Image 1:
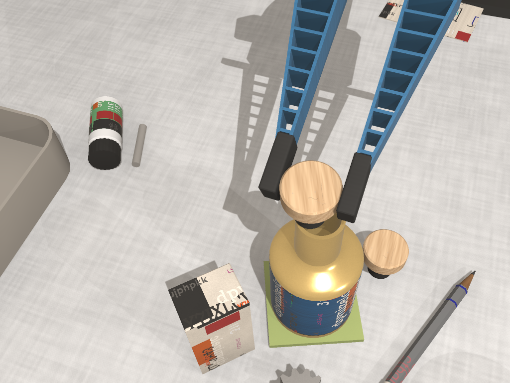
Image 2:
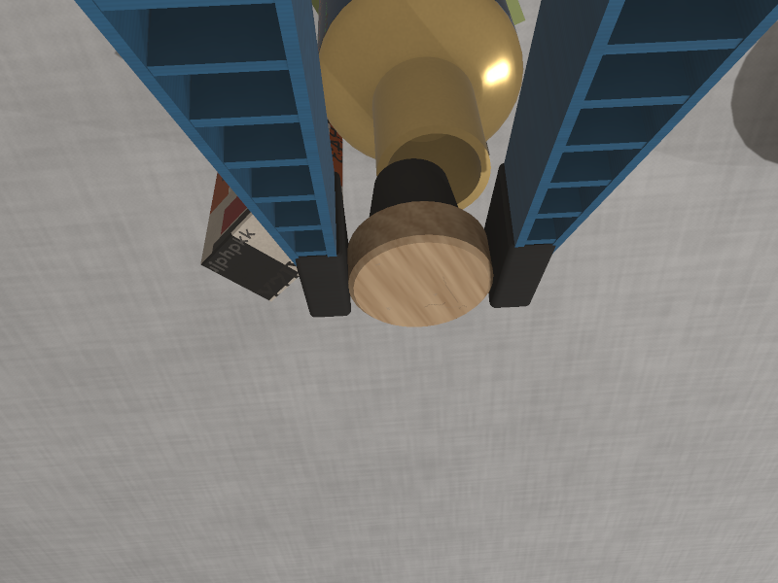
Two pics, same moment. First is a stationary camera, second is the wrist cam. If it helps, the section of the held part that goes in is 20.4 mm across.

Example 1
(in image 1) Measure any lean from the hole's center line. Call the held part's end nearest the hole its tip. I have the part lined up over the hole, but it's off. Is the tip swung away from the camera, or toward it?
Away from the camera.

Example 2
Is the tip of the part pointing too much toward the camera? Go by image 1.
No

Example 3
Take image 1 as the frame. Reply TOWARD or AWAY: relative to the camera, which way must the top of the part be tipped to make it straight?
AWAY

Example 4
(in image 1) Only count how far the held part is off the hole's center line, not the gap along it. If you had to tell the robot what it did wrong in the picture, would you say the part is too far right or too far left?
I'd say it's too far left.
